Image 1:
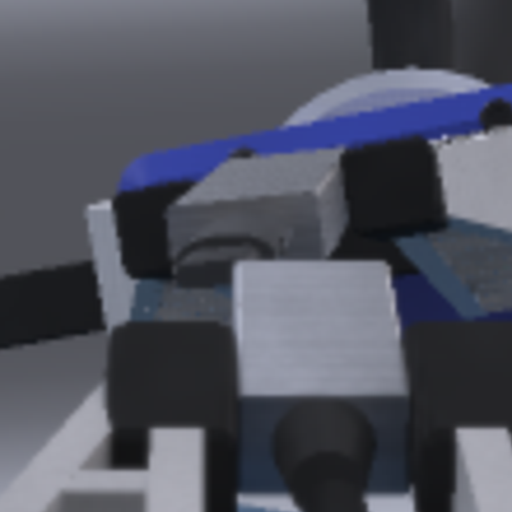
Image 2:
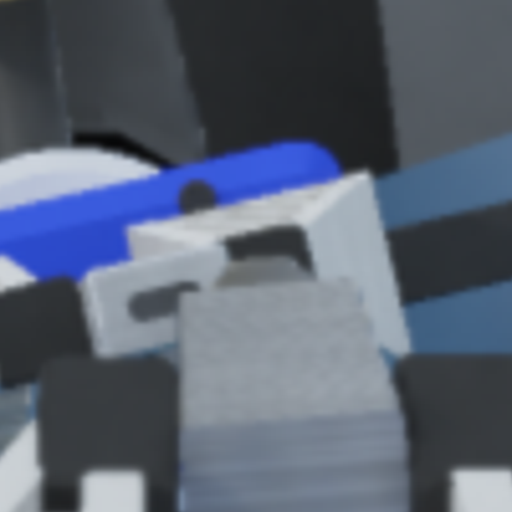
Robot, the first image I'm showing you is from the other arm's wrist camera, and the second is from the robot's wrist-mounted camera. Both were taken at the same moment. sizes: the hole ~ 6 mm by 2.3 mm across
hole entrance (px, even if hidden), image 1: [310, 306]
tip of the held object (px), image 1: [212, 274]
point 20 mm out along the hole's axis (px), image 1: [301, 214]
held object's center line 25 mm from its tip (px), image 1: [249, 231]
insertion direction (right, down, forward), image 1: [-0.01, 0.34, -0.94]
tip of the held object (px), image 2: [259, 271]
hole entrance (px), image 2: [165, 301]
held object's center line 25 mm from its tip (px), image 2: [271, 340]
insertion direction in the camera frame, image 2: [-0.07, 0.04, 1.00]
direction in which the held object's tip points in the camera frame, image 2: [0.01, -0.19, 0.98]
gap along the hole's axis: 5.3 mm
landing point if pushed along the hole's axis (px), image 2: [252, 274]
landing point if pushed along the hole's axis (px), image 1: [212, 300]
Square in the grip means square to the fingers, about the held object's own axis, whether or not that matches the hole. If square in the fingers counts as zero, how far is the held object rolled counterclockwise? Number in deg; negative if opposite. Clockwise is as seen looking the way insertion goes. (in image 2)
5
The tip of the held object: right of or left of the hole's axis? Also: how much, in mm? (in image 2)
right, 6.6 mm
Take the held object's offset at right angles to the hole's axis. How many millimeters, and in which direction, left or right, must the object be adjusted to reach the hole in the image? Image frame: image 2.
6.6 mm, left
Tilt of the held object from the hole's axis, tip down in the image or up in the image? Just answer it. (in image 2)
up
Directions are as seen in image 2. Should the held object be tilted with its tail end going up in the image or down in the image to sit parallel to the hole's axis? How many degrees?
up, 13°
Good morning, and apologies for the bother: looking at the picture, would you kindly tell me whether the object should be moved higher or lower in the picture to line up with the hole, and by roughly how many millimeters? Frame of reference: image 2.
Lower, by 2.1 mm
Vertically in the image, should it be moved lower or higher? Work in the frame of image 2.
Lower
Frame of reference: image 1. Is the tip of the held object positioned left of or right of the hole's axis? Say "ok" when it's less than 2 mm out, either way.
left
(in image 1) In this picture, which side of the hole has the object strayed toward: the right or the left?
It has strayed toward the left.
